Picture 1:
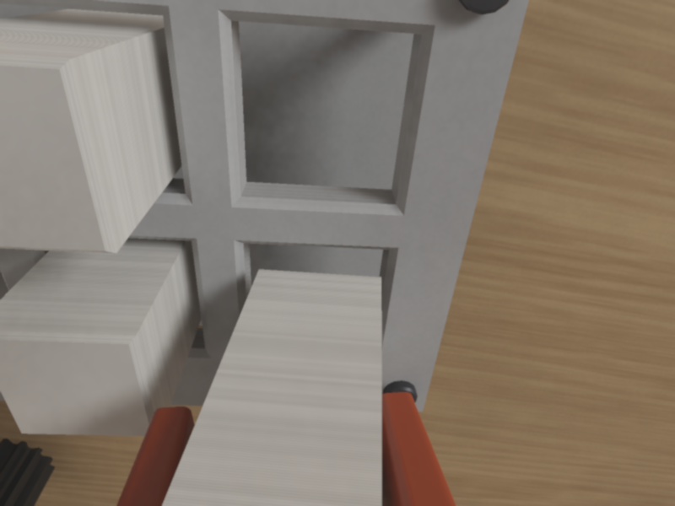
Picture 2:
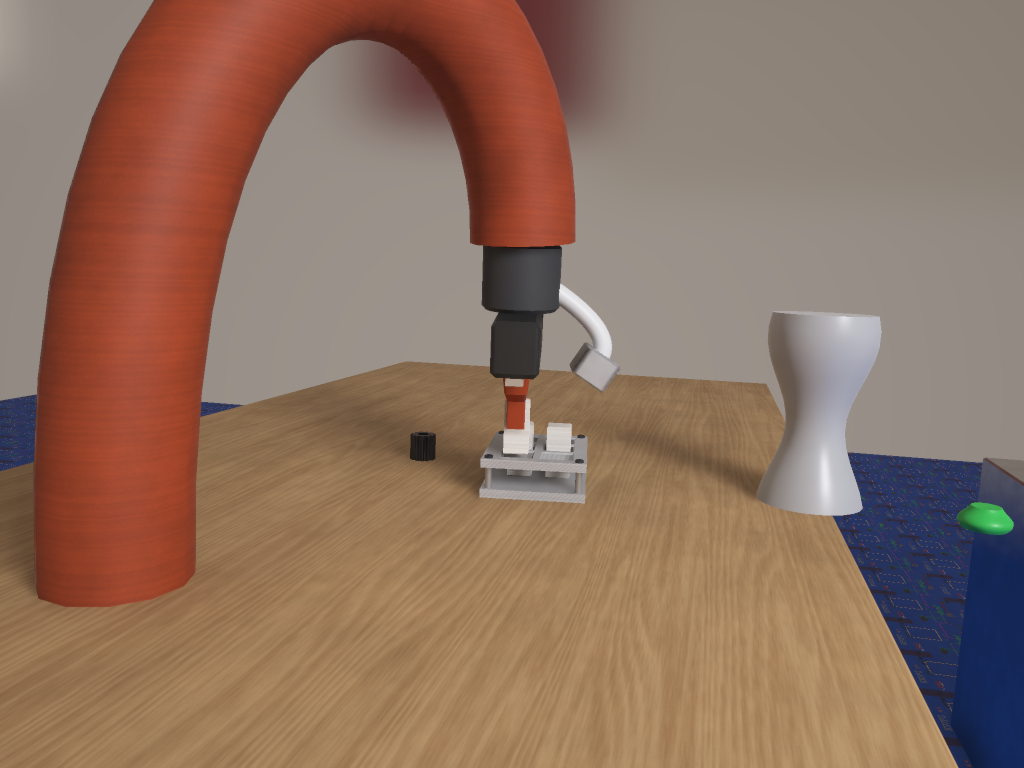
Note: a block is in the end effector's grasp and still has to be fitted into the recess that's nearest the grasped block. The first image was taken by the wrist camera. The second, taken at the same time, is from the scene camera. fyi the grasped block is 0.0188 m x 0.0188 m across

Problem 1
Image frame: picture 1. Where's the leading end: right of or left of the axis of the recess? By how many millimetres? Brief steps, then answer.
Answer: Leading end at [320, 317], recess at [313, 308]
Gap along the axis ≈ 1.1 mm
Pushed straight in, it lands at [320, 313]
Its miss has a component of 6.6 px right
Scale that way ≈ 6.0 px/mm
Offset = 6.6 / 6.0 = 1.1 mm
Answer: 1.1 mm right

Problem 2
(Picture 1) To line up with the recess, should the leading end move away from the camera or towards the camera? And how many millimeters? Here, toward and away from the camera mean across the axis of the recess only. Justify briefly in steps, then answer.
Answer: Picture 1: leading end at [320, 317], recess at [313, 308]
Picture 2: leading end at [516, 452], recess at [517, 454]
Let g be the gap along the axis, d the offset away from picture 1's camera, and s the offset to the right in picture 1
s ≈ 1.1 mm
In picture 1 it looks 1.5 mm out along the axis: 0.64 g + 0.77 d - 0.01 s = 1.5
In picture 2 it looks 0.8 mm out along the axis: 0.98 g + 0.01 d - 0.22 s = 0.8
Solving: g = 1.1 mm, d = 1.1 mm
Answer: 1.1 mm towards

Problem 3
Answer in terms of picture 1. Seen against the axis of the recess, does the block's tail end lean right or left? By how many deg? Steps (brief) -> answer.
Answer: Leading end at [320, 317]
20 mm back along its center line: [302, 420]
If it were straight, that would be at [318, 420]
The difference has a component of 16.4 px left
At about 7.87 px/mm, that's 16.4 / 7.87 = 2.1 mm
Its tail end leans asin(2.1 / 20) = 6° that way, so its leading end points right
Answer: 6° left

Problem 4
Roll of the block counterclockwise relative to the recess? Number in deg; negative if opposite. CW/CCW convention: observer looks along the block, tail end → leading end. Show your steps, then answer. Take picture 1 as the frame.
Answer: Across its leading end, its midline runs from [268, 313] to [373, 321]
Matched to the recess, that would run from [268, 311] to [372, 322]
So it's rolled about 3° counterclockwise
Answer: 3

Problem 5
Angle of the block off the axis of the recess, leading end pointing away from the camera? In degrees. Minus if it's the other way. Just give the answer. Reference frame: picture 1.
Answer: 0
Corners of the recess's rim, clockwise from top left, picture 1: [242, 247], [390, 253], [374, 358], [248, 354]
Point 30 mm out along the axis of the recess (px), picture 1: [307, 484]
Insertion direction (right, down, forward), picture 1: [-0.02, -0.53, 0.84]
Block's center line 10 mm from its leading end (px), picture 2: [516, 439]
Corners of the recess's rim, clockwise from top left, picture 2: [504, 450], [533, 451], [531, 458], [501, 456]
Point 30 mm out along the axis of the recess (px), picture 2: [518, 415]
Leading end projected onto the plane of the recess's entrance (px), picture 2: [516, 454]
